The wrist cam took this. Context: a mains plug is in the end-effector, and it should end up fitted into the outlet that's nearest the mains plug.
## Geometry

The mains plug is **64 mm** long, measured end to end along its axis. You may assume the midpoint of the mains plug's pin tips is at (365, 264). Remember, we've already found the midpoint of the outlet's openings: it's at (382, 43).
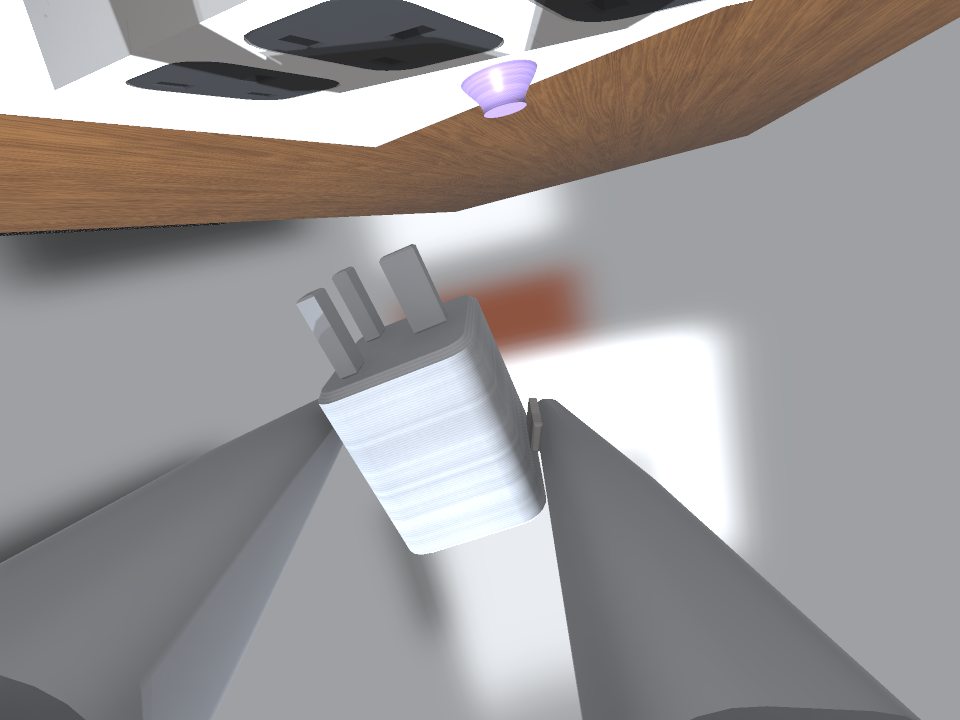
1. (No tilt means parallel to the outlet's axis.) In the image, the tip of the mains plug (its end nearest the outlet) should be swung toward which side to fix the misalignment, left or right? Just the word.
right
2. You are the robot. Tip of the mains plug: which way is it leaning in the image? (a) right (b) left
b
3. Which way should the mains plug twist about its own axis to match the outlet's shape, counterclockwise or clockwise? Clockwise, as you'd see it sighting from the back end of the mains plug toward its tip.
counterclockwise
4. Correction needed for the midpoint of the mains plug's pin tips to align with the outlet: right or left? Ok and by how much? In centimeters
right, 0.9 cm
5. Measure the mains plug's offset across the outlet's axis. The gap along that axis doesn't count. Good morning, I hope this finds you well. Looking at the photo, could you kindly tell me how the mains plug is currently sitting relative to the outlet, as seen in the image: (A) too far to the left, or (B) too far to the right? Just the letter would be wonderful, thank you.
A
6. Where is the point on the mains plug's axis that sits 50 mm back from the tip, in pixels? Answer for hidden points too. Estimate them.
(458, 445)
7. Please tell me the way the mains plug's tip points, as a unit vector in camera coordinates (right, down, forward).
[-0.38, -0.85, -0.36]
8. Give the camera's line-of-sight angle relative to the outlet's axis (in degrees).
76.7°
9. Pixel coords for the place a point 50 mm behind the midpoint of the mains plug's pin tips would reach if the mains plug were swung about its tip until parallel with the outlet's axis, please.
(394, 459)
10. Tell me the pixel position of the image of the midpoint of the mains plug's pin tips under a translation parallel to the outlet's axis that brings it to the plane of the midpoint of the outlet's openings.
(332, 44)
